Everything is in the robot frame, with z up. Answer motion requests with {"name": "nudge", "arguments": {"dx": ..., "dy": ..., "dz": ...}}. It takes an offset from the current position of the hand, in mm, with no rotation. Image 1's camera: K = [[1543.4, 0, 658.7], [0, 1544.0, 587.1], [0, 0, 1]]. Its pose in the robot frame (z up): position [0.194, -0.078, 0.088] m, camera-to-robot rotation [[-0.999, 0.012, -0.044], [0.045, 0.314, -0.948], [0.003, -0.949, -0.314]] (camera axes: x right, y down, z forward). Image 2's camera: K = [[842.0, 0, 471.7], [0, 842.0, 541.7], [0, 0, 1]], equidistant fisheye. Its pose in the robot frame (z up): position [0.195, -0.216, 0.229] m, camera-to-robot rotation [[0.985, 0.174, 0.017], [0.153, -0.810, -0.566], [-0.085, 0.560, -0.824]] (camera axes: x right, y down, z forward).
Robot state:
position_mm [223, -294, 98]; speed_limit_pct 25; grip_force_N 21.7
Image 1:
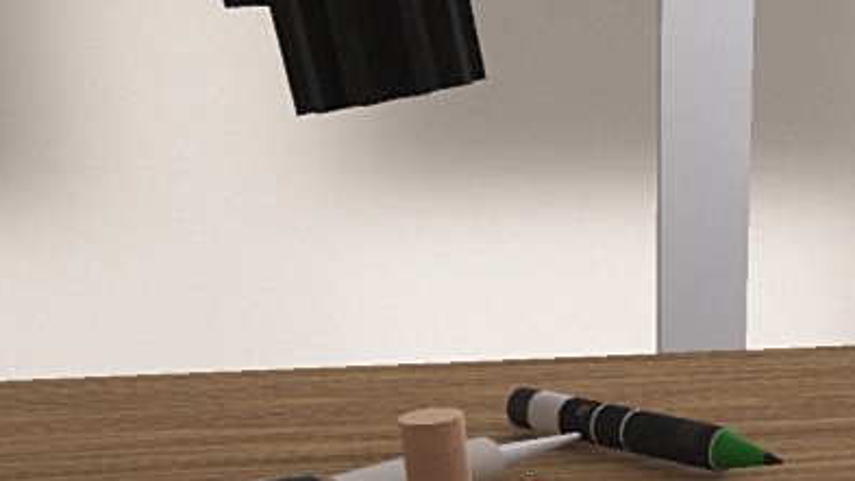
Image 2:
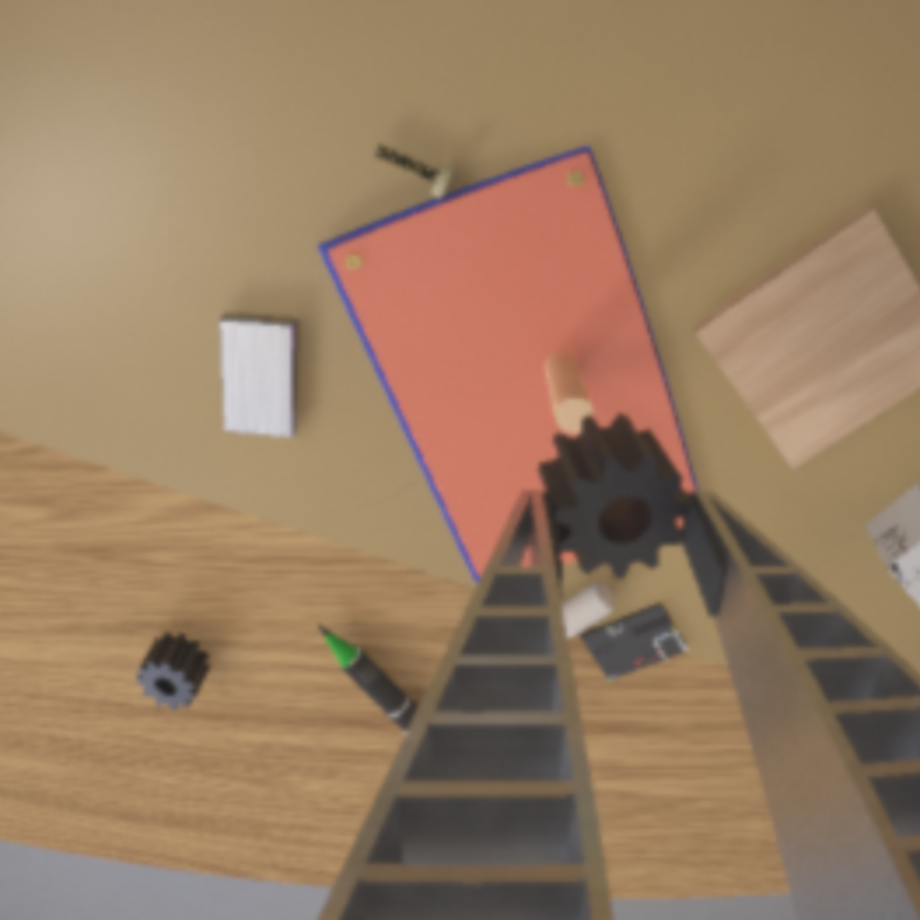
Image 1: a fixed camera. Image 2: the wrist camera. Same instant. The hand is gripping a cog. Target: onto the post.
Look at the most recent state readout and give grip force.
21.7 N
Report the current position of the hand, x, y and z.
[223, -294, 98]
